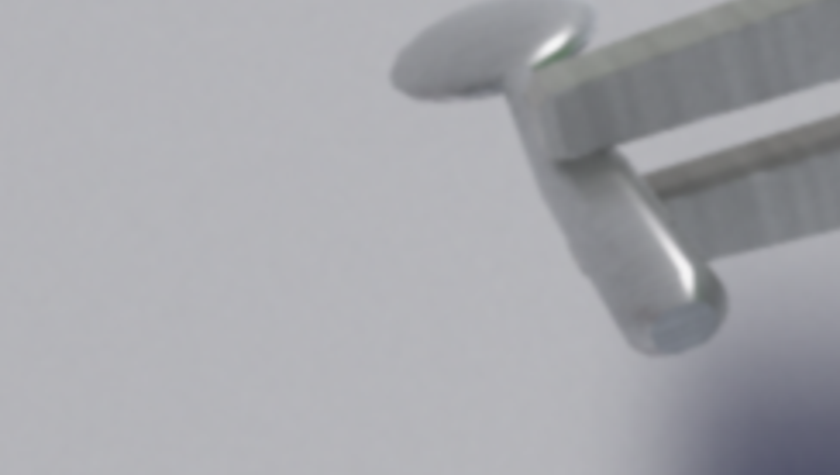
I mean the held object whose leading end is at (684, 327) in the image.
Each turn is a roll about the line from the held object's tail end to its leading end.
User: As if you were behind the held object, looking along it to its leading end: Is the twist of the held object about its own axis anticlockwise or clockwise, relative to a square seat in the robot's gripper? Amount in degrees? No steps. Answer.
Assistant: Clockwise, 4 deg

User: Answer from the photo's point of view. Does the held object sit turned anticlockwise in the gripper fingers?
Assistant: Yes

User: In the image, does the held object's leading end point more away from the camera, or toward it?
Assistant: Toward

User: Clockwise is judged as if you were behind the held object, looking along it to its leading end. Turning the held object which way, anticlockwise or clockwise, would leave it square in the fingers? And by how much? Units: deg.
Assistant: Anticlockwise, 4 deg
